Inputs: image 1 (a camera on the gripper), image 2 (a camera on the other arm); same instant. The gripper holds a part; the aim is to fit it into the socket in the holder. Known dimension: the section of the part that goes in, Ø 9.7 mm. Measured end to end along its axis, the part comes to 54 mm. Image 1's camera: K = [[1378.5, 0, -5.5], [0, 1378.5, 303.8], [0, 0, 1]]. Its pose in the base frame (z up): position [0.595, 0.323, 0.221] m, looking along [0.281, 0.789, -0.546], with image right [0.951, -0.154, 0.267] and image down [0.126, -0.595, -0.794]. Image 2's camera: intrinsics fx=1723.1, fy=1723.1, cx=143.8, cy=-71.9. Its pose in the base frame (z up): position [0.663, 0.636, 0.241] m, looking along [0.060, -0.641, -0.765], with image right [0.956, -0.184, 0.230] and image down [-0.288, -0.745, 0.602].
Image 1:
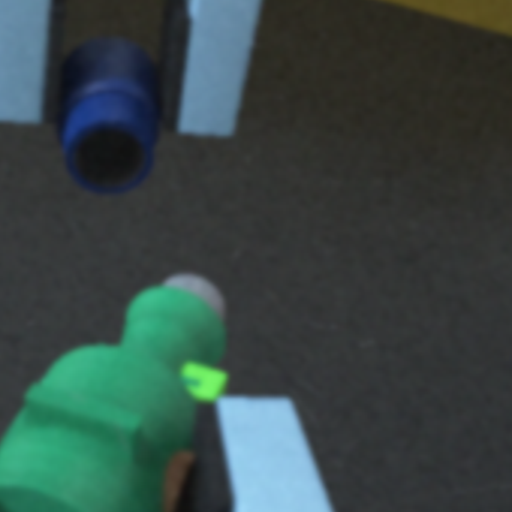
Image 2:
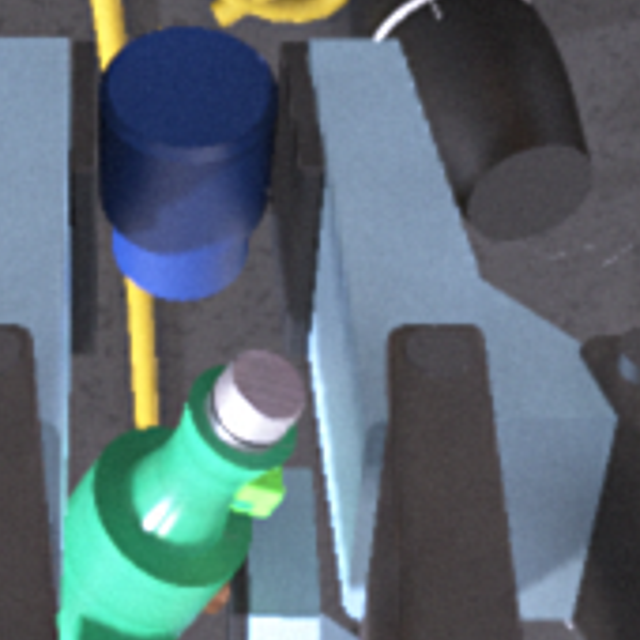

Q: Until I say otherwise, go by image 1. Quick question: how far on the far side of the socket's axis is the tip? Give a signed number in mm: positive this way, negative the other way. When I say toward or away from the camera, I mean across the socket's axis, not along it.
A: 5

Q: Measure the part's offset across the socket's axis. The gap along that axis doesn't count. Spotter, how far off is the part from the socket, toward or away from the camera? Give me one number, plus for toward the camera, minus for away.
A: -5 mm

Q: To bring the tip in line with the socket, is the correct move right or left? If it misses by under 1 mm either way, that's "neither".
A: Left

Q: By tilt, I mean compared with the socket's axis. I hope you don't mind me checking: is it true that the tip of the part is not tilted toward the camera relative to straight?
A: Yes

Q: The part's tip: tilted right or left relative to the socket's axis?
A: Right

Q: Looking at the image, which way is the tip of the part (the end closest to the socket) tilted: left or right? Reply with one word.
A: right
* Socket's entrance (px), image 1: [109, 158]
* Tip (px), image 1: [192, 303]
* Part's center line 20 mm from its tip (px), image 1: [142, 386]
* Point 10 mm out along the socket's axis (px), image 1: [110, 195]
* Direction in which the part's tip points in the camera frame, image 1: [0.42, -0.52, 0.74]
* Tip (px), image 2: [268, 384]
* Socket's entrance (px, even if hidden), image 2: [180, 243]
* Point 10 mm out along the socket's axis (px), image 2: [177, 300]
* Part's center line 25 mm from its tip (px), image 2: [180, 495]
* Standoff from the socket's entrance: 31 mm
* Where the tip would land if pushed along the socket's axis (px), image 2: [288, 220]
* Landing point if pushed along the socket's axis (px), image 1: [179, 178]

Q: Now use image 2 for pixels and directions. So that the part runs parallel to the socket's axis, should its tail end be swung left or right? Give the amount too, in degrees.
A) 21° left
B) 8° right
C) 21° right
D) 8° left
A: C

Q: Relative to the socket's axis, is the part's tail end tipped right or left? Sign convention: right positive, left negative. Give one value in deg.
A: -21

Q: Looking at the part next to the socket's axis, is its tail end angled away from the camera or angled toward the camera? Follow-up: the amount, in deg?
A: 6° toward

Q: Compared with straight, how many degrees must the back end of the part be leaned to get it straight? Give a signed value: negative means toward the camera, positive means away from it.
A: +6°
